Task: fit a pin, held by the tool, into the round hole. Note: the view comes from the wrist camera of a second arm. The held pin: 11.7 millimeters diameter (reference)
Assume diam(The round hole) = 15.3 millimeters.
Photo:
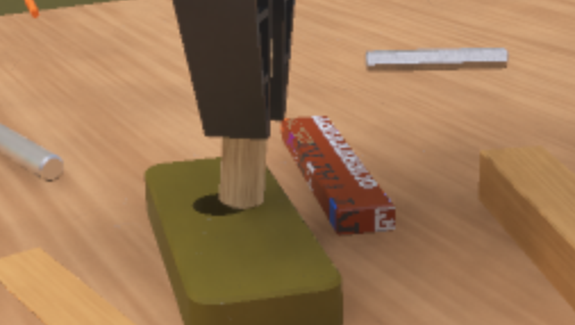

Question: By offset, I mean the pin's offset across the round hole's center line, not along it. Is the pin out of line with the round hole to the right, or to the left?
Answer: right
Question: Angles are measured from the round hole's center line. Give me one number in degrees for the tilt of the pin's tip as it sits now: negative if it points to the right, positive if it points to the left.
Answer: +5°
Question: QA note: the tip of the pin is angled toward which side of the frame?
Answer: Left
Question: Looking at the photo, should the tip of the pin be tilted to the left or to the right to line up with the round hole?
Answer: To the right.
